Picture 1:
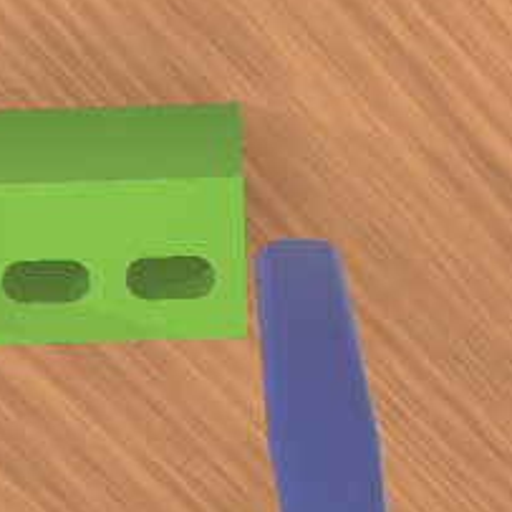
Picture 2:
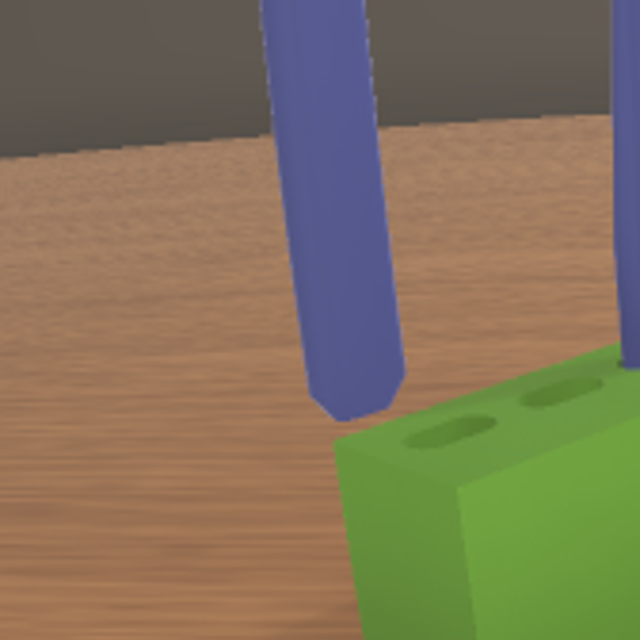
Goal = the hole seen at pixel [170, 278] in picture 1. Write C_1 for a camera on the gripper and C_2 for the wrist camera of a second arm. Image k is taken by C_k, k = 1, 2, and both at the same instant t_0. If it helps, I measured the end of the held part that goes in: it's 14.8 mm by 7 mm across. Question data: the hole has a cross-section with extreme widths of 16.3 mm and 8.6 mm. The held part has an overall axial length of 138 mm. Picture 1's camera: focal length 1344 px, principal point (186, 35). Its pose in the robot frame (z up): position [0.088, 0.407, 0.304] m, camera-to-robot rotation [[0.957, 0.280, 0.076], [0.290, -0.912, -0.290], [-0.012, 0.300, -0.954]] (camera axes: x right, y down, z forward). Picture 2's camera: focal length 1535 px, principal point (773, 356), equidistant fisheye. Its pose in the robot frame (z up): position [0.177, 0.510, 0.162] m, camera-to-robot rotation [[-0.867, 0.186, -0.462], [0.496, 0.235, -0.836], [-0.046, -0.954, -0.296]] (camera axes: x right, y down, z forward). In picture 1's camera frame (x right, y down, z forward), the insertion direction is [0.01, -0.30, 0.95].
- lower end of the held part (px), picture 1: (295, 249)
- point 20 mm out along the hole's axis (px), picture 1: (167, 334)
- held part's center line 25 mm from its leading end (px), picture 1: (306, 326)
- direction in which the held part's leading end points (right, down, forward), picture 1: [0.01, -0.32, 0.95]
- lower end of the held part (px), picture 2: (362, 411)
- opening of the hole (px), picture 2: (450, 431)
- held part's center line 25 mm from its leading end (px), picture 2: (337, 231)
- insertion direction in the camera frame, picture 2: [0.05, 0.95, 0.30]
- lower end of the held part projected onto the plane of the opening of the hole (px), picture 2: (373, 492)
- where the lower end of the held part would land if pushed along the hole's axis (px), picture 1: (291, 219)

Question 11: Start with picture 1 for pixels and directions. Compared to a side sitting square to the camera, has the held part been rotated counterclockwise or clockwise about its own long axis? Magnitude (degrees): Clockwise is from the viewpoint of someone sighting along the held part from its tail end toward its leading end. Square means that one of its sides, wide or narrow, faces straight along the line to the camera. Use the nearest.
8 degrees clockwise

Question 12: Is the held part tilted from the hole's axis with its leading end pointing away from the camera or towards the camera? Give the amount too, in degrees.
1 degree towards

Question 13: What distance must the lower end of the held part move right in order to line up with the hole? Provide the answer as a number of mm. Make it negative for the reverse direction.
-22

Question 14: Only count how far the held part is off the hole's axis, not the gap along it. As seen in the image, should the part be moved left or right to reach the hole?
Left

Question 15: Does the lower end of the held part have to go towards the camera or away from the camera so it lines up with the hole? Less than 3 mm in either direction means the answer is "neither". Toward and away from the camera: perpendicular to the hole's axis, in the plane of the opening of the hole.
away

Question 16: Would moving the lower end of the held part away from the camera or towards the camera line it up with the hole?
away
